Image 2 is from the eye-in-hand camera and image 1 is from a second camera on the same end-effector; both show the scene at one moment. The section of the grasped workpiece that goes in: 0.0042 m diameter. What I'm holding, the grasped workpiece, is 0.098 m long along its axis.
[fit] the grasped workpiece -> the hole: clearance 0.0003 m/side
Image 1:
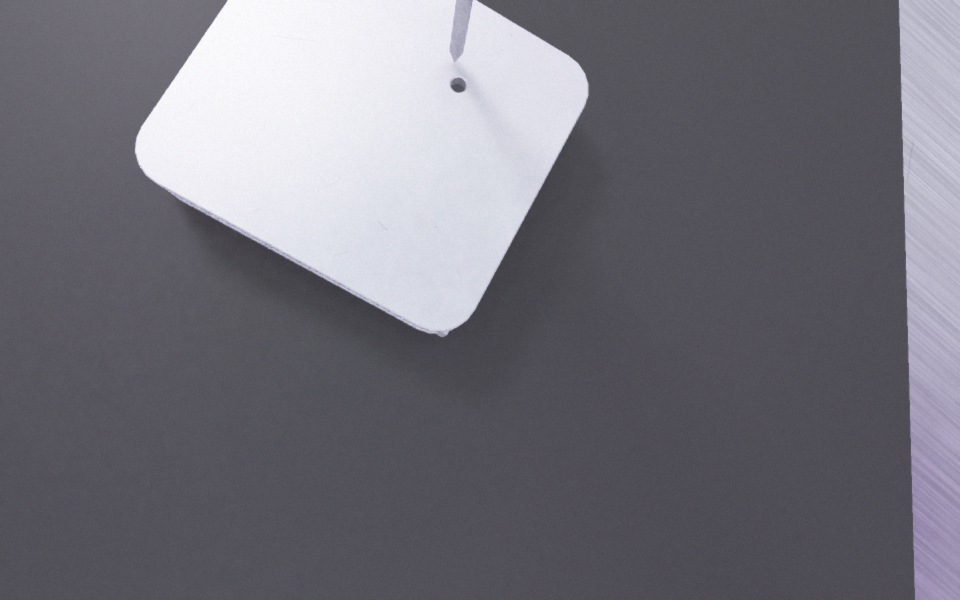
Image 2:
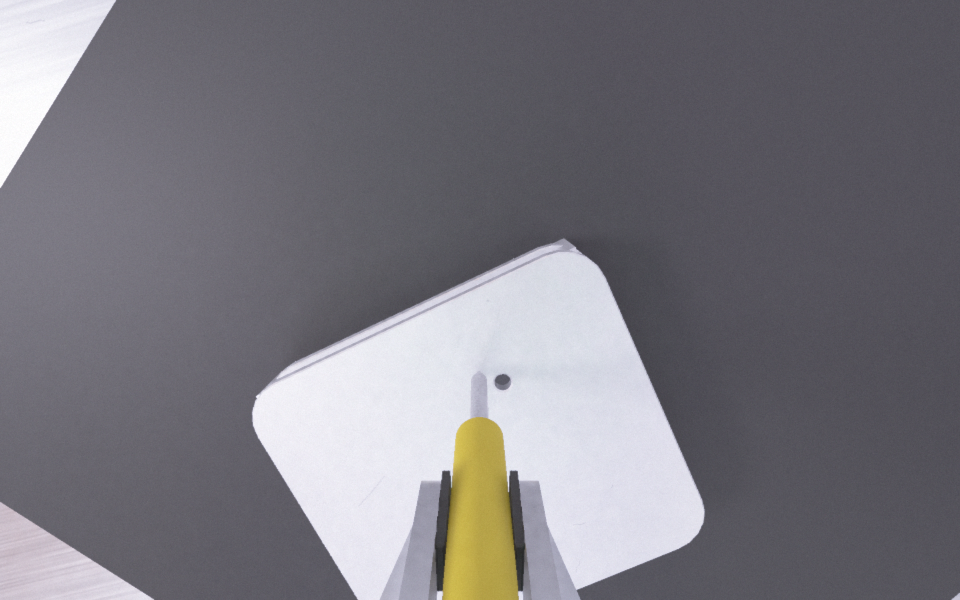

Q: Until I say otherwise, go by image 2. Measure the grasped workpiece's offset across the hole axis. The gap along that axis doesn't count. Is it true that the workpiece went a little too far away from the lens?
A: No
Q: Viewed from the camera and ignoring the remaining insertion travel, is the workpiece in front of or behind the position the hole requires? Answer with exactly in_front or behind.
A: in_front
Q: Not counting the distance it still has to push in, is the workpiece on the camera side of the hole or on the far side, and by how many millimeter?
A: On the camera side, 4 mm.
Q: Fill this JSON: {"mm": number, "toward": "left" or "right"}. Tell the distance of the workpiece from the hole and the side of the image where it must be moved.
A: {"mm": 6, "toward": "right"}
